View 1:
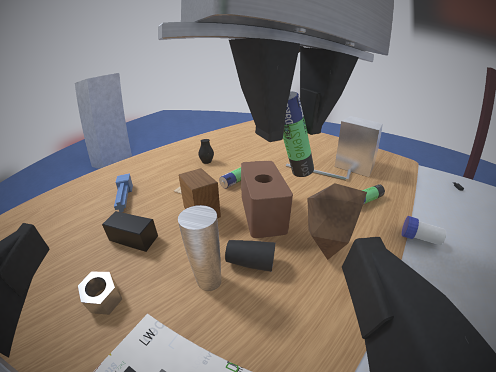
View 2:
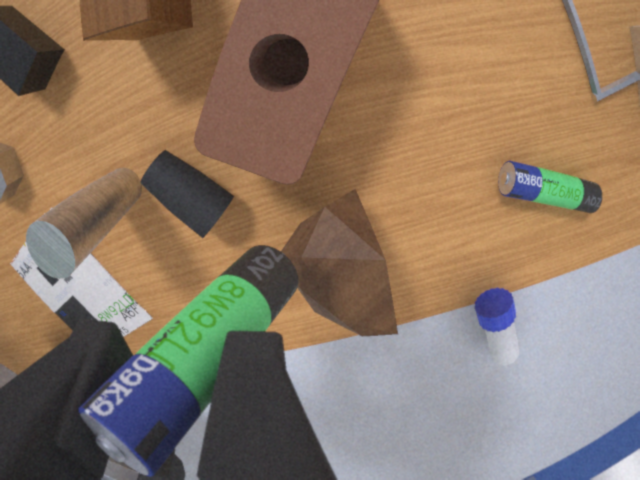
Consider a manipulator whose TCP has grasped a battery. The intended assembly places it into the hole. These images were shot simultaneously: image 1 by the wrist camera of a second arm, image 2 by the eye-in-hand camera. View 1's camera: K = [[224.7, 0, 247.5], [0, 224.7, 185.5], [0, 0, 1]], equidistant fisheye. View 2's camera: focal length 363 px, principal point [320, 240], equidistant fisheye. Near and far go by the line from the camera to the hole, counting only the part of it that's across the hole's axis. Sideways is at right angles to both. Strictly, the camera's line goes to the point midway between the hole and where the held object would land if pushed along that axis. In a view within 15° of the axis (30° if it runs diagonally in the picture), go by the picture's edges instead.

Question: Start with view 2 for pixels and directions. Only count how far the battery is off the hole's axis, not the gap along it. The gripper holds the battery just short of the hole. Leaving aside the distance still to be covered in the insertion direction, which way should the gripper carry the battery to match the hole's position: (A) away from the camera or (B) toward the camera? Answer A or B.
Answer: B
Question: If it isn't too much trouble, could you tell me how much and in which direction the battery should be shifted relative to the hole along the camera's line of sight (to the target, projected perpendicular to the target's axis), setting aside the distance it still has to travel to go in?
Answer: 41 mm toward the camera
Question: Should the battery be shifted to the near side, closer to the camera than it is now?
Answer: Yes
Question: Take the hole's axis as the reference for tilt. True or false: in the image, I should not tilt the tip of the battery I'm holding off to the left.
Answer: False
